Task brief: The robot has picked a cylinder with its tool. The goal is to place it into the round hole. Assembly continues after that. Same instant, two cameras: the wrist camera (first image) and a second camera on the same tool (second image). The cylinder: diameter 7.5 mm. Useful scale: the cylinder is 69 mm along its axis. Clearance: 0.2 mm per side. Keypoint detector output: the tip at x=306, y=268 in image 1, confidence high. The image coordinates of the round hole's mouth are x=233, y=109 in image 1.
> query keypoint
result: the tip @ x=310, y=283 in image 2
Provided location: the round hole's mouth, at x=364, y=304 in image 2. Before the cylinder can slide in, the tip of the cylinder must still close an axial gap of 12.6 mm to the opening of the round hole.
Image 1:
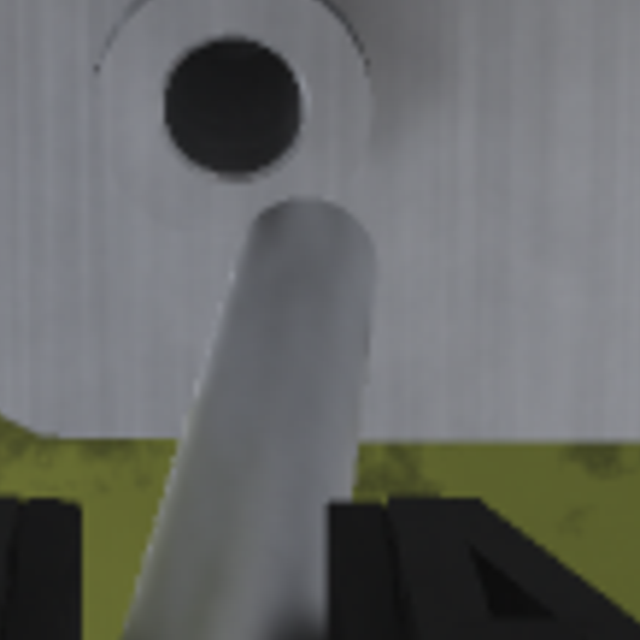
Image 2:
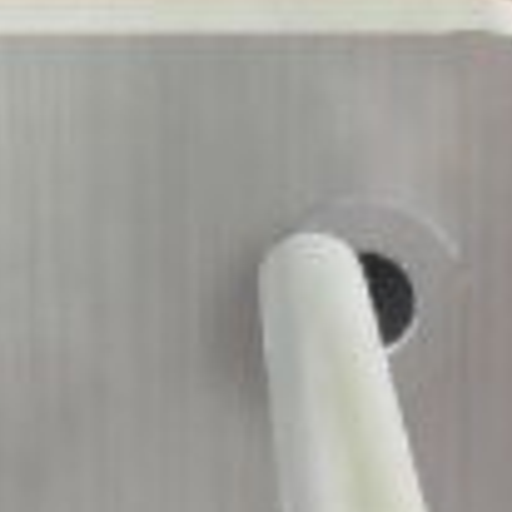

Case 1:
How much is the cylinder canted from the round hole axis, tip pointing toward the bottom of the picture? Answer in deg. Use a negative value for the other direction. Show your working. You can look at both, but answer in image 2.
Tip at x=310, y=283
30 mm back along its center line: x=340, y=447
If it were straight, that would be at x=292, y=416
The difference has a component of 31.0 px toward the bottom of the picture
At about 16.92 px/mm, that's 31.0 / 16.92 = 1.8 mm
Its back end leans asin(1.8 / 30) = 3° that way, so its tip points toward the top of the picture
Answer: -3
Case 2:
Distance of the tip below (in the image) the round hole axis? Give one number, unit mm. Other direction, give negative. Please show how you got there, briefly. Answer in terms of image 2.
Tip at x=310, y=283, round hole at x=364, y=304
Gap along the axis ≈ 12.6 mm
Pushed straight in, it lands at x=316, y=241
Its miss has a component of 62.0 px toward the top of the picture
Scale that way ≈ 12.73 px/mm
Offset = 62.0 / 12.73 = 4.9 mm
Answer: -4.9
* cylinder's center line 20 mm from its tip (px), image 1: x=282, y=386
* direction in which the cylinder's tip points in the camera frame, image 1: [0.13, -0.09, 0.99]
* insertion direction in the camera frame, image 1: [0.03, -0.16, 0.99]
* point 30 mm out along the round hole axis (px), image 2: x=360, y=428
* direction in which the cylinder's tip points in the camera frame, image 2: [-0.06, -0.21, 0.98]
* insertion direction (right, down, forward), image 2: [0.03, -0.15, 0.99]
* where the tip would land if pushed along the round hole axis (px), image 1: x=298, y=194
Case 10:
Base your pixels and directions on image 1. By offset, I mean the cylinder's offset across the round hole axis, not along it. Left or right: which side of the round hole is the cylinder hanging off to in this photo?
right
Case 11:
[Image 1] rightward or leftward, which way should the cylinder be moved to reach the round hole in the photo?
leftward
